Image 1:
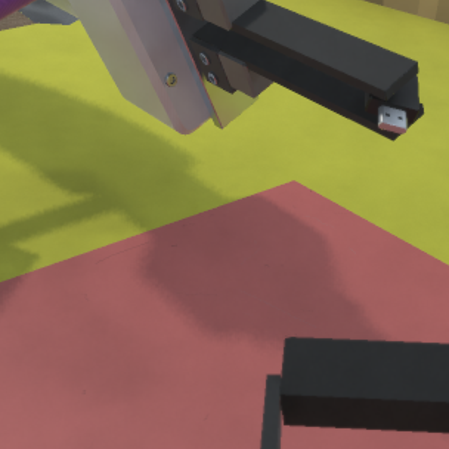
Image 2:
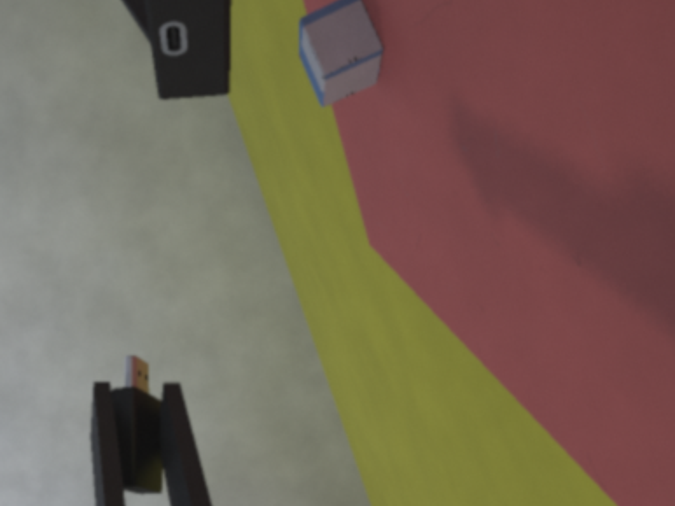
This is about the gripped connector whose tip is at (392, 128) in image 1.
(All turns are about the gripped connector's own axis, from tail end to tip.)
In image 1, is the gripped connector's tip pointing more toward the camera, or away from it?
toward
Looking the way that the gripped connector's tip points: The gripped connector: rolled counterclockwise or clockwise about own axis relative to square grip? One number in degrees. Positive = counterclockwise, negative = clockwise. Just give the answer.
29
